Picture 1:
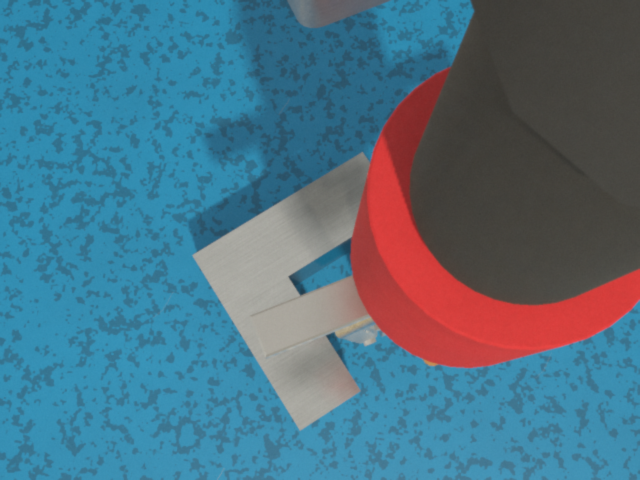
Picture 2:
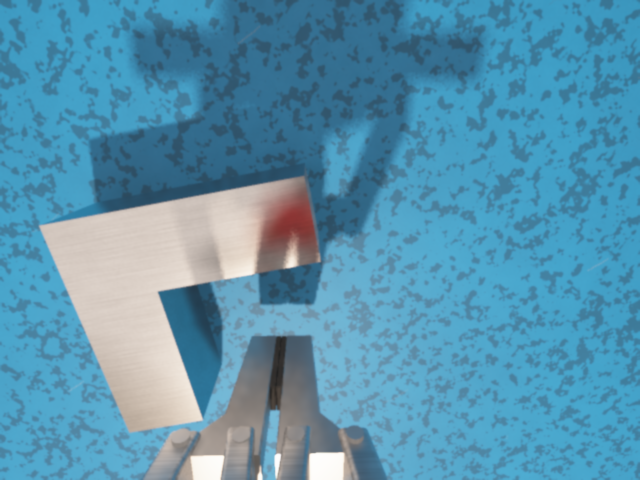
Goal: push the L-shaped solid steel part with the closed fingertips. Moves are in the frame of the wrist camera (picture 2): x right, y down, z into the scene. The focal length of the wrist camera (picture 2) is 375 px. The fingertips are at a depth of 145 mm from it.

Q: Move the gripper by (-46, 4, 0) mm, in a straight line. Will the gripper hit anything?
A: Yes.

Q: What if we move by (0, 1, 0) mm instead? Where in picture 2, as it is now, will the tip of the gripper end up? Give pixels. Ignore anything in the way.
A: (281, 349)

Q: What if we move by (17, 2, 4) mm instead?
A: (325, 349)

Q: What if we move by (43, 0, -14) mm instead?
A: (400, 357)

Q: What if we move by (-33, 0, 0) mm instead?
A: (195, 346)
